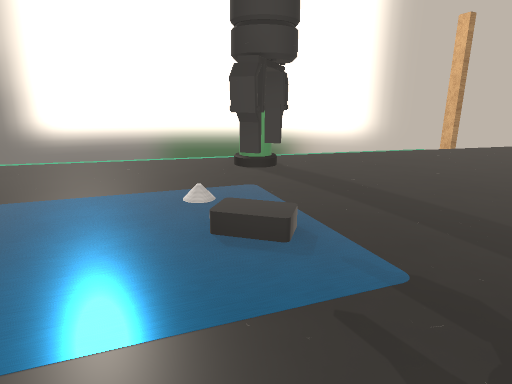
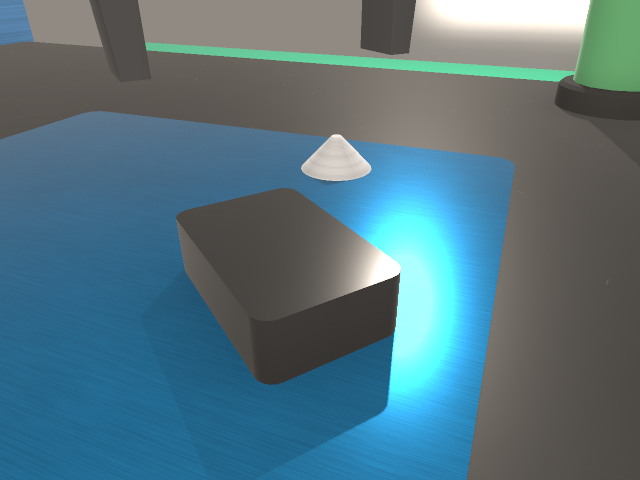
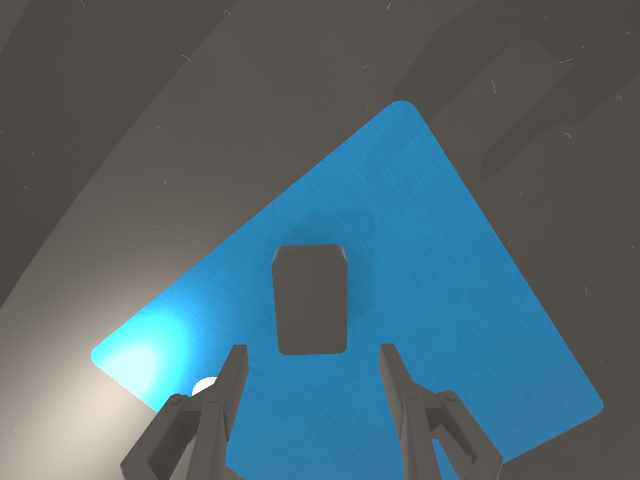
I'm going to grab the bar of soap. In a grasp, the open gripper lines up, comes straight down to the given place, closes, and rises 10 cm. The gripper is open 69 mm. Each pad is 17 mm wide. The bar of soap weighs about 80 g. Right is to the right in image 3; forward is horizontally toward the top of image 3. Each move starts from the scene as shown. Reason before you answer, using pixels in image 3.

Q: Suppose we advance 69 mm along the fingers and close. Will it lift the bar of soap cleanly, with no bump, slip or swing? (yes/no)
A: Open fingertips: (267, 293) and (360, 293)
Their height above the table: 16 mm
Way in: clear.
The fingers overlap it by 8 mm from their tips.
Width at the pads: 51 mm
Once gripped, the pads press on it head-on.
Weight: about 80 g
Center of mass: (311, 300), 8 mm horizontally from the middle of where it's gripped
The pads can hold that.
Answer: yes

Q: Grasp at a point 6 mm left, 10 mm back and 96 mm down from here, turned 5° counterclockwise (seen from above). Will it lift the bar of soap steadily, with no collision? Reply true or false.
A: Open fingertips: (265, 291) and (347, 285)
Their height above the table: -11 mm
Way in: a finger hits the table at (357, 281).
Answer: false

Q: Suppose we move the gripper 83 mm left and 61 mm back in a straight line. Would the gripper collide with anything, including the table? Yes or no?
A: Path of the gripper's tip: (314, 357) to (172, 445)
Height above the table: 85 mm to 85 mm
Nothing is in the way.
Answer: No

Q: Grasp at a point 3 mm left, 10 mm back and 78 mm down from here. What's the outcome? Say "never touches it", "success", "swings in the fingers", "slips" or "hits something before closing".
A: Open fingertips: (265, 299) and (354, 298)
Their height above the table: 7 mm
Way in: clear.
The fingers overlap it by 17 mm from their tips.
Width at the pads: 52 mm
Once gripped, the pads press on it head-on.
Weight: about 80 g
Center of mass: (311, 300), 2 mm horizontally from the middle of where it's gripped
The pads can hold that.
Answer: success
